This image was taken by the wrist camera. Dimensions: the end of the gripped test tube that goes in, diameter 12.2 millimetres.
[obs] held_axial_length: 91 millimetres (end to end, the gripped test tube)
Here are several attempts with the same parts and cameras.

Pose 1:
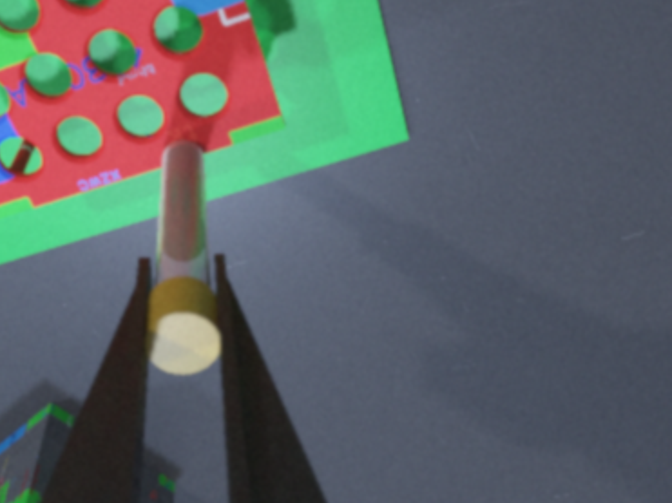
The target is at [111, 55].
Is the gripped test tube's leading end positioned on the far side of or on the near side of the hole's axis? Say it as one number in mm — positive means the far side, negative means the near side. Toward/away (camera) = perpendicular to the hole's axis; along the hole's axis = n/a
23.6
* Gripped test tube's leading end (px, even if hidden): [183, 158]
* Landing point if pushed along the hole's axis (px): [183, 154]
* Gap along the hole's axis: 3.0 mm

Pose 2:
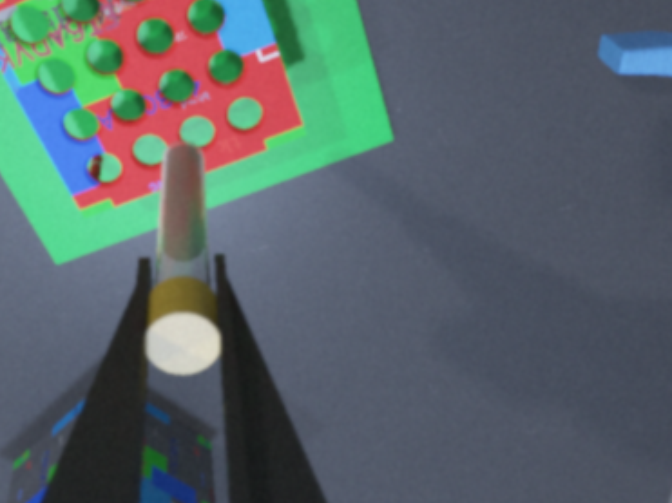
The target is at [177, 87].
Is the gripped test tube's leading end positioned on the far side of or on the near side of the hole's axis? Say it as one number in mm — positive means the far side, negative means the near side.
-3.9
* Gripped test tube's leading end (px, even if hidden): [183, 158]
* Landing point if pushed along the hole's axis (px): [178, 77]
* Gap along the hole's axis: 69.1 mm
